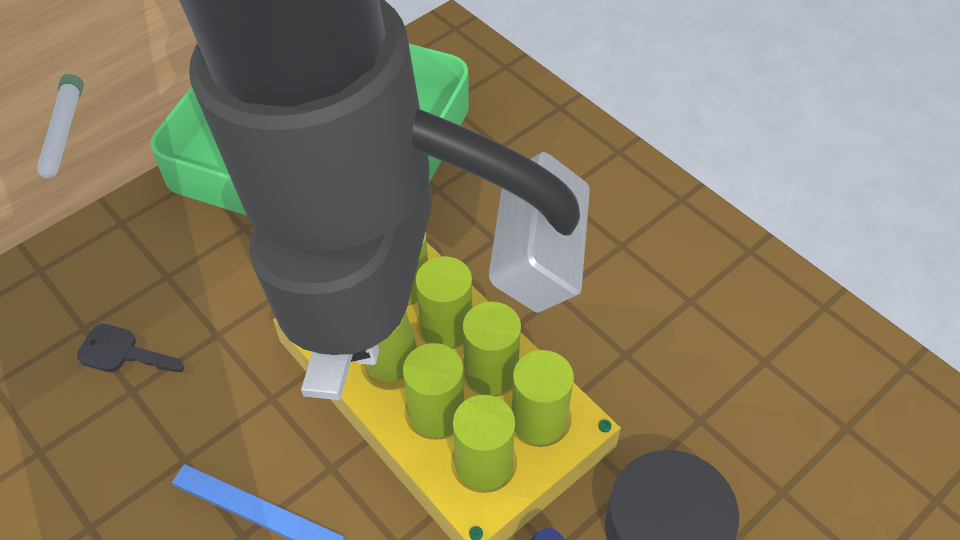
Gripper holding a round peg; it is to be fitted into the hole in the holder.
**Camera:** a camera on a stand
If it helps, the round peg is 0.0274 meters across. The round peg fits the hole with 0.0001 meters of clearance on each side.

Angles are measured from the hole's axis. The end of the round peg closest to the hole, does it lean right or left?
It leans right.

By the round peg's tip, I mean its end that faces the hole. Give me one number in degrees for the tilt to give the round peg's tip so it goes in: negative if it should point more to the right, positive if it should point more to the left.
+4°

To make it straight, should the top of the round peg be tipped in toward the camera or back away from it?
It should be tipped 11 degrees back away from the camera.
